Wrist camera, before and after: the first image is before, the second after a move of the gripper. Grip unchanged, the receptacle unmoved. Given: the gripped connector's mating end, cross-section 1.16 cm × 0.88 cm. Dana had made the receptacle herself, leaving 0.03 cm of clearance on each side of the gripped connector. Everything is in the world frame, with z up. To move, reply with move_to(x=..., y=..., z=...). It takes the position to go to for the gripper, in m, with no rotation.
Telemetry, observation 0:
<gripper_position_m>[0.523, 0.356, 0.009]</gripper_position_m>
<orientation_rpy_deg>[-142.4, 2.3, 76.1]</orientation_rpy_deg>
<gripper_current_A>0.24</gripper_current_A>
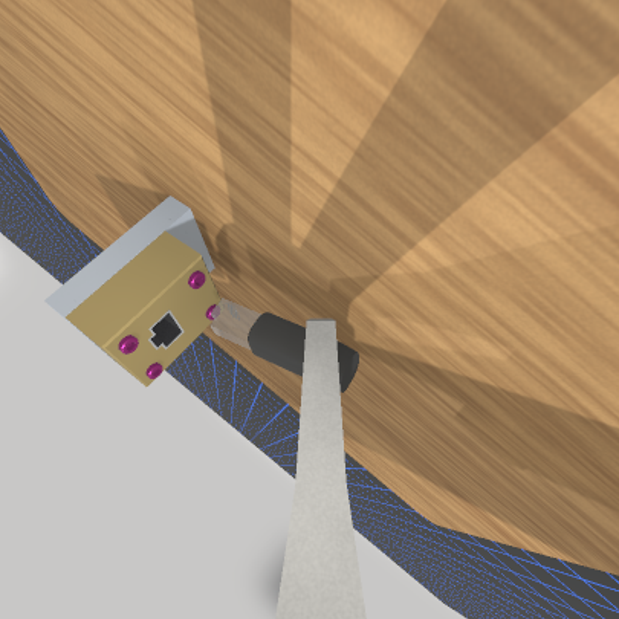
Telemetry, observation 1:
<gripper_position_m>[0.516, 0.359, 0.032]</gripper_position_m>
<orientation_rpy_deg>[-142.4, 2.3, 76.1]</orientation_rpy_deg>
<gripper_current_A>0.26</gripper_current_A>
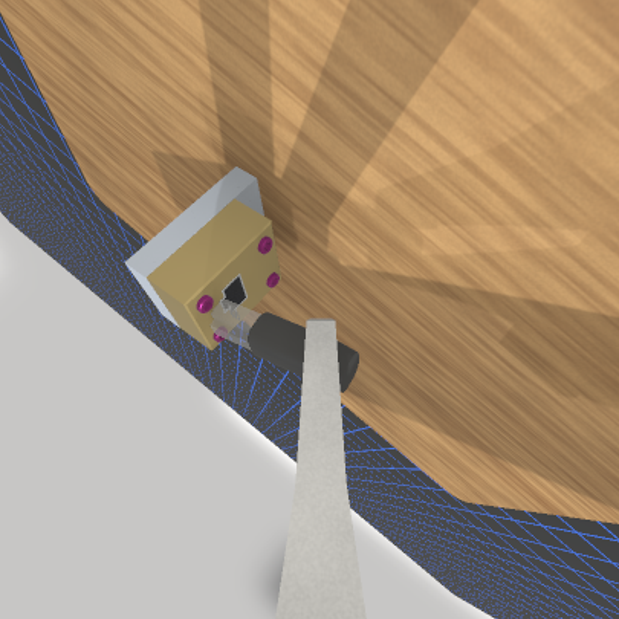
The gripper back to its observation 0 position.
move_to(x=0.523, y=0.356, z=0.009)
